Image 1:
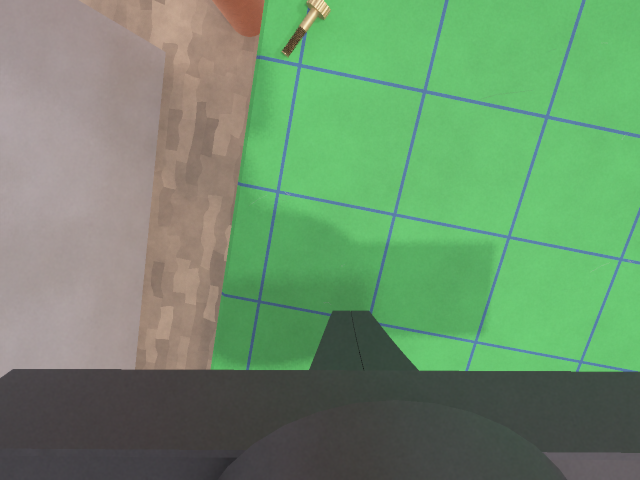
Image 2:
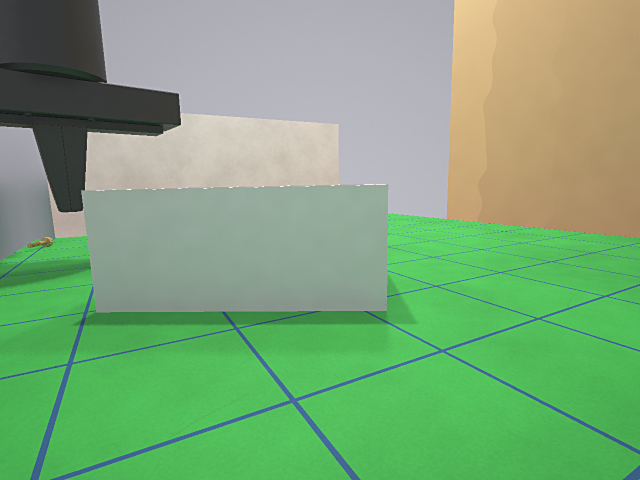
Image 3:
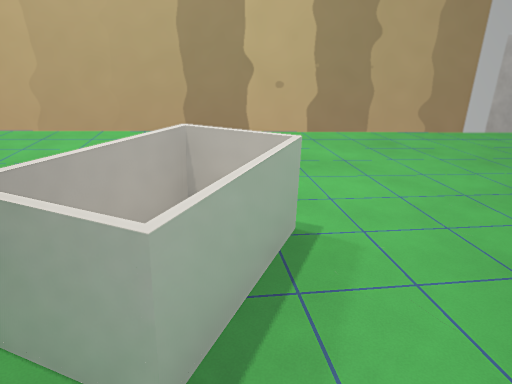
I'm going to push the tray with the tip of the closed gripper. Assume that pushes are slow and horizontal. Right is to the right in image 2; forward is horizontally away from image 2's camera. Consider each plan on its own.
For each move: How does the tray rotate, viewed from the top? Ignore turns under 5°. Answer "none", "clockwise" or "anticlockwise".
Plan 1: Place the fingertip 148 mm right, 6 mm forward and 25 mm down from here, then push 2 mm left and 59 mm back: none
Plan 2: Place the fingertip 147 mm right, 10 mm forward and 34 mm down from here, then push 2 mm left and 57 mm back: none
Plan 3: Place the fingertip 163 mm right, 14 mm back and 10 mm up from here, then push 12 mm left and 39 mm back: none
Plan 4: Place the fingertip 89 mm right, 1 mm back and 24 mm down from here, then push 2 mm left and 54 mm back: anticlockwise
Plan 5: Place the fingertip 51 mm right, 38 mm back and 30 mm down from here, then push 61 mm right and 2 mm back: clockwise
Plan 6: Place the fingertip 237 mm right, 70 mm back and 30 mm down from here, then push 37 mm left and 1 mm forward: none
